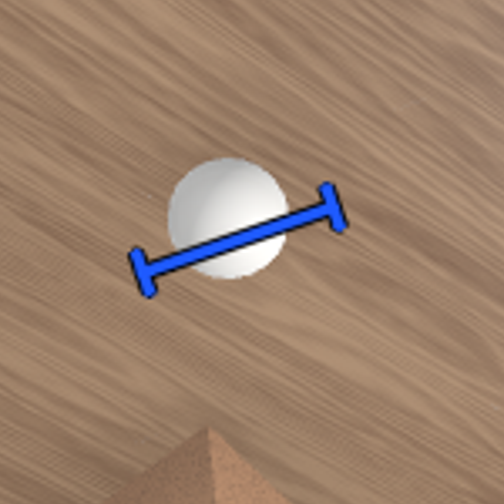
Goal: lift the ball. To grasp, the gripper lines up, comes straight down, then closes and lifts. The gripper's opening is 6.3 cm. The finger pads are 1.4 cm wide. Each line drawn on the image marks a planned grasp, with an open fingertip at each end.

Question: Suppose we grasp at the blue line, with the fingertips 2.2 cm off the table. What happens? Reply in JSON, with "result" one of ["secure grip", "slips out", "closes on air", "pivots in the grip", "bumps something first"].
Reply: {"result": "secure grip"}
